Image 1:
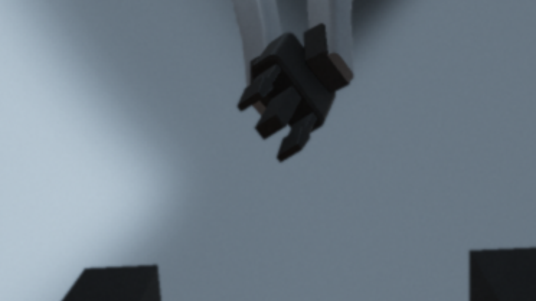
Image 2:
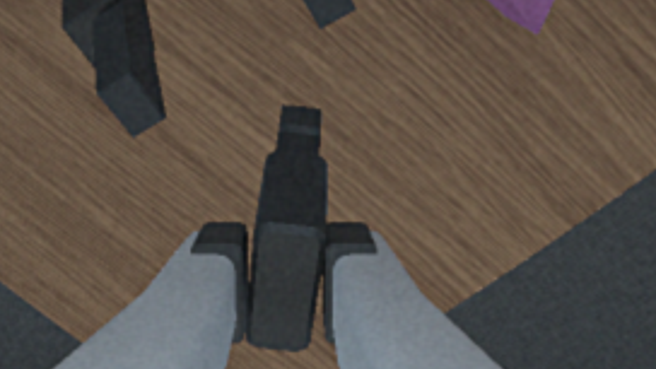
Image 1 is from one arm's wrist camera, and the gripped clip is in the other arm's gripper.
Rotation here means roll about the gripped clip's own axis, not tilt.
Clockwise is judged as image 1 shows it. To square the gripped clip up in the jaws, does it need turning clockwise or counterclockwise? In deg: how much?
Clockwise, 6 deg

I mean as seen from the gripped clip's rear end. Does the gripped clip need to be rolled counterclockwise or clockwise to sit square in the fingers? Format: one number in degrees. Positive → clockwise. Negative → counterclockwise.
-6

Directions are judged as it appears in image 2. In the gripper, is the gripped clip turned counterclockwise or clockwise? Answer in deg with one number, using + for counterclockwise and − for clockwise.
-6
